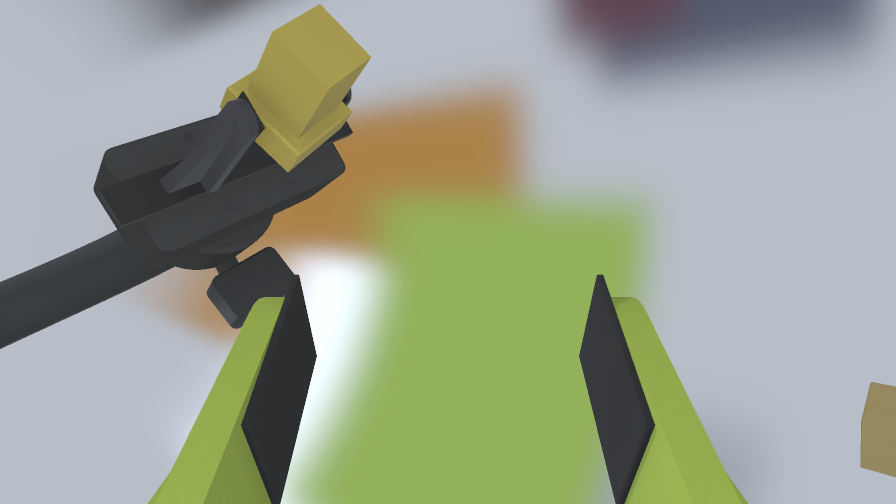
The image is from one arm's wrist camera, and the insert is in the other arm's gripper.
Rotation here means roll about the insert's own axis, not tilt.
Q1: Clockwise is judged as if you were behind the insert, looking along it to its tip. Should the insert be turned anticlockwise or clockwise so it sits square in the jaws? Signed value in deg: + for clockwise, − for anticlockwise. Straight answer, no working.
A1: -14.8
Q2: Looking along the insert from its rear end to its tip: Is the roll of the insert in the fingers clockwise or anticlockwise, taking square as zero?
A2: clockwise
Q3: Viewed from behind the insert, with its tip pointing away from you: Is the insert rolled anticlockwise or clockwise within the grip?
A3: clockwise
